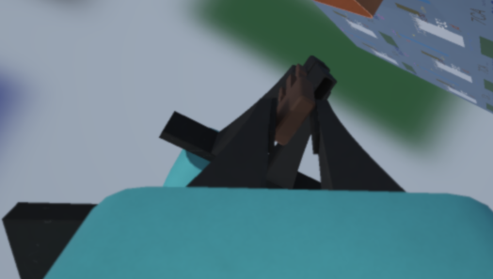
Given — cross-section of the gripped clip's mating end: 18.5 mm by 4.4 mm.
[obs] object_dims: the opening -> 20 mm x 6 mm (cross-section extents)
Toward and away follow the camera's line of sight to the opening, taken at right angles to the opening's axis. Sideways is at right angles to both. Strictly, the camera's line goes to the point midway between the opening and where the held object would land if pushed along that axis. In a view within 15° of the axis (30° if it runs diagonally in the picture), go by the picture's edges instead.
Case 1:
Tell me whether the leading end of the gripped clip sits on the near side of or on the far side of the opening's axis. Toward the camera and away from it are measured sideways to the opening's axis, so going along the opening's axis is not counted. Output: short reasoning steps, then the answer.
Tip at (292, 78), opening at (318, 95)
Gap along the axis ≈ 4.2 mm
Pushed straight in, it lands at (291, 76)
Its miss has a component of 29.3 px to the near side
Scale that way ≈ 1.87 px/mm
Offset = 29.3 / 1.87 = 15.7 mm
=> Near side
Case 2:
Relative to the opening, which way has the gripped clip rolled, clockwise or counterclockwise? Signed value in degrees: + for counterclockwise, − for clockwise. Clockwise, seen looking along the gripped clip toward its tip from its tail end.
2
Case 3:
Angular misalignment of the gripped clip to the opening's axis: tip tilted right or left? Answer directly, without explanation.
Right
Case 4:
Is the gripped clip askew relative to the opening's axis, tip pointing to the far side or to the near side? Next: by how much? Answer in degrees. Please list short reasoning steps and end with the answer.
Tip at (292, 78)
30 mm back along its center line: (292, 105)
If it were straight, that would be at (300, 96)
The difference has a component of 4.8 px to the far side
At about 2.27 px/mm, that's 4.8 / 2.27 = 2.1 mm
Its tail end leans asin(2.1 / 30) = 4° that way, so its tip points to the near side
=> Near side, 4°
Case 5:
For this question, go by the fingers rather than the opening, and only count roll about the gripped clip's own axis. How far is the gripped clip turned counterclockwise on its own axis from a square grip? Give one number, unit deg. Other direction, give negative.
-31
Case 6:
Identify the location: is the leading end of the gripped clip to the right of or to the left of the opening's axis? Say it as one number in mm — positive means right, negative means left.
-7.6
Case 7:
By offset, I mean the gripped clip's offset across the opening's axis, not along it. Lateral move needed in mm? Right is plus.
7.6 mm
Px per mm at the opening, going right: 1.9
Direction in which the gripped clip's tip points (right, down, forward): [-0.01, -0.36, 0.93]
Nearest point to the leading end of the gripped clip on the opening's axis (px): (320, 97)
